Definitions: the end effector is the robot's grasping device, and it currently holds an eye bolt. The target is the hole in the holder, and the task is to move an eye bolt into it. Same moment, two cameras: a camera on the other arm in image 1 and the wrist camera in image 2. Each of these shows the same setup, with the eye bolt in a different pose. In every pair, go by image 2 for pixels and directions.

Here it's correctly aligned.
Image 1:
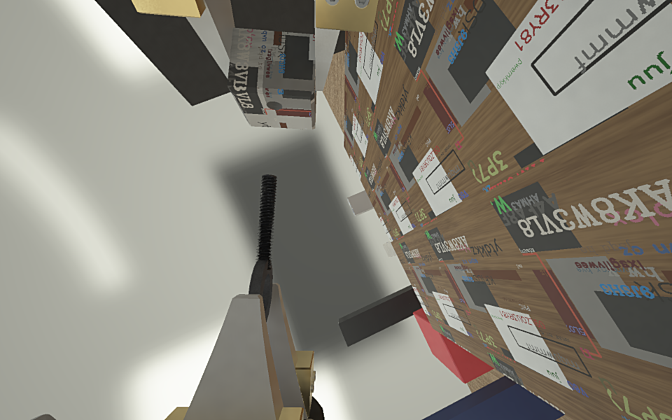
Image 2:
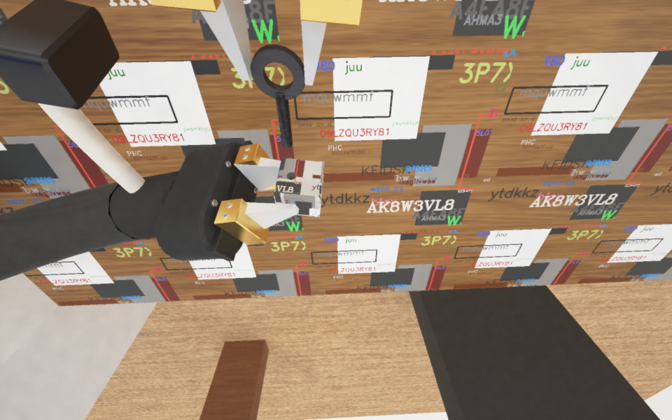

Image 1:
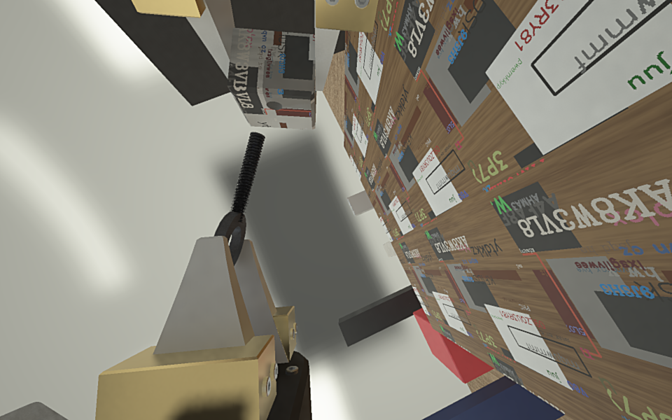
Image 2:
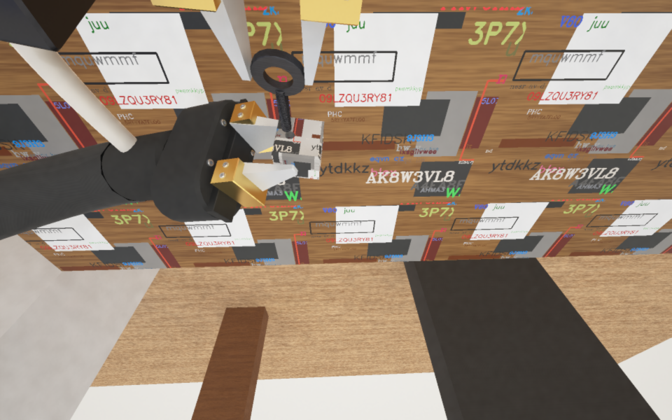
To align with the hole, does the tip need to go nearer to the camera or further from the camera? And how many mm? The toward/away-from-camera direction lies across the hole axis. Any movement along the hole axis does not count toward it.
Further, 5 mm

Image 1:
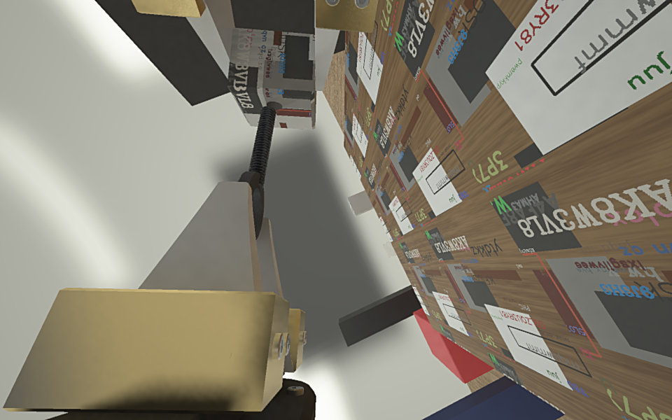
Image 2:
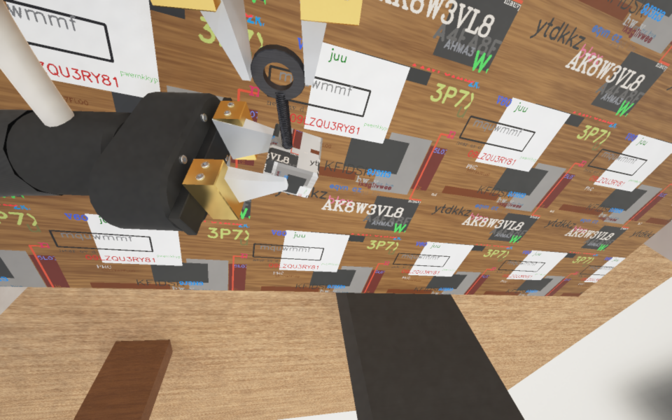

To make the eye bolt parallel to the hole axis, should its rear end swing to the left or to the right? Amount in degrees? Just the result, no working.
Right, 16 degrees

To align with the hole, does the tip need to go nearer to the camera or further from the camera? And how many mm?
Further, 2 mm

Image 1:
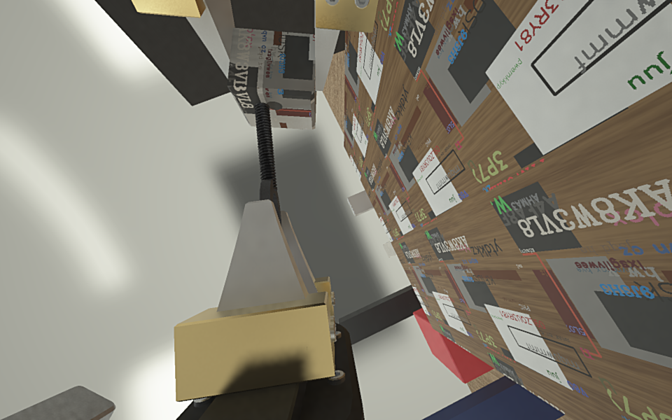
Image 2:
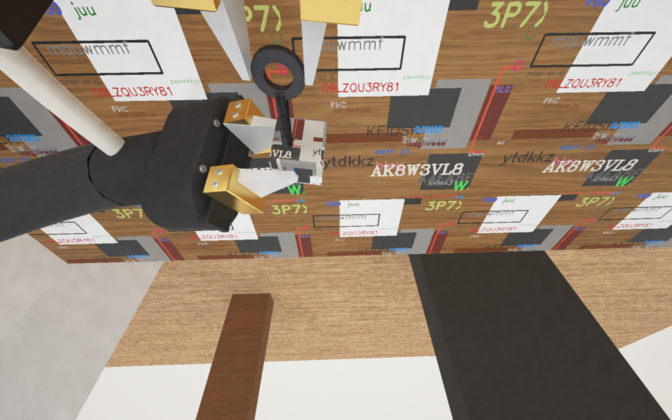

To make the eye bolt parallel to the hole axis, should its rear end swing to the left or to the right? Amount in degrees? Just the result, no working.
Left, 2 degrees

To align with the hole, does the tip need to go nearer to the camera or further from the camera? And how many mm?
Further, 5 mm
